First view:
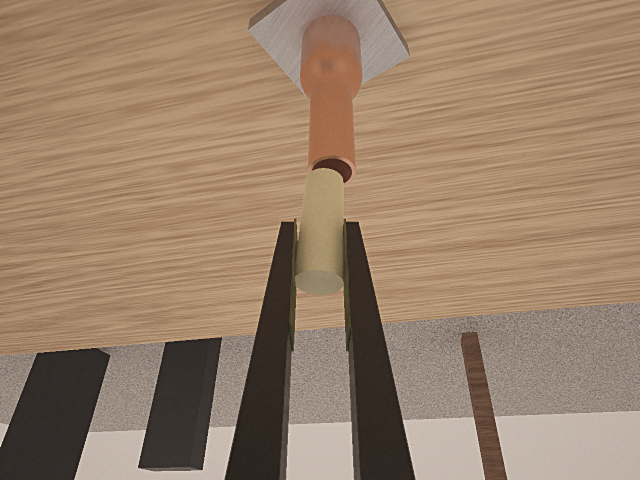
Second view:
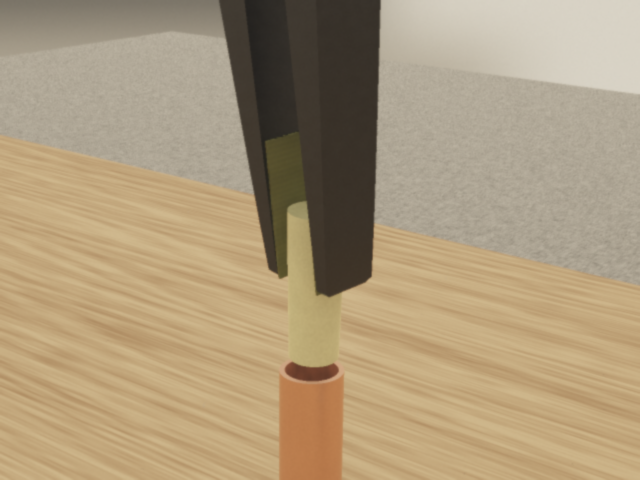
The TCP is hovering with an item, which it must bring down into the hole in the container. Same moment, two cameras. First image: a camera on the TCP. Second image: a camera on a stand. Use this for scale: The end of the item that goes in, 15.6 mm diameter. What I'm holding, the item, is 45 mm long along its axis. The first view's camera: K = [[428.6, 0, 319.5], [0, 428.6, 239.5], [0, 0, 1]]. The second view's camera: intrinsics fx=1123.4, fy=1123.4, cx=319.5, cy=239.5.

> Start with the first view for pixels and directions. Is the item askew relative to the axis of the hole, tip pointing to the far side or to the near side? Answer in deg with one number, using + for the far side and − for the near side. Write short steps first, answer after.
Tip at x=324, y=181
30 mm back along its center line: x=320, y=245
If it were straight, that would be at x=323, y=246
The difference has a component of 0.9 px to the near side
At about 1.58 px/mm, that's 0.9 / 1.58 = 0.6 mm
Its tail end leans asin(0.6 / 30) = 1° that way, so its tip points to the far side
=> 1
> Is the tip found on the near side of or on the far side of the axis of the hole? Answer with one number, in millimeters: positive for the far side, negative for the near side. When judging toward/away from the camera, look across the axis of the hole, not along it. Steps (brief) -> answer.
The first view: tip at x=324, y=181, hole at x=331, y=173
The second view: tip at x=313, y=355, hole at x=311, y=369
Let g be the gap along the axis, d the offset away from the first view's camera, and s the offset to the right in the first view
s ≈ -2.9 mm
In the first view it looks 3.3 mm out along the axis: 0.73 g + 0.68 d + 0.01 s = 3.3
In the second view it looks 0.5 mm across the axis (right is positive): 0.77 d - 0.64 s = 0.5
Solving: g = 6.2 mm, d = -1.8 mm
=> -1.8
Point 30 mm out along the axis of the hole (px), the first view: x=332, y=234
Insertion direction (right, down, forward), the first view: [0.01, -0.83, 0.56]
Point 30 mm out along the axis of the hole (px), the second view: x=312, y=274
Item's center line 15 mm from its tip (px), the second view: x=314, y=308
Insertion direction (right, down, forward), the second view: [-0.01, 0.95, 0.32]
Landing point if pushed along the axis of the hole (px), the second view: x=313, y=374
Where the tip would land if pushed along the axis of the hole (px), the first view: x=324, y=170
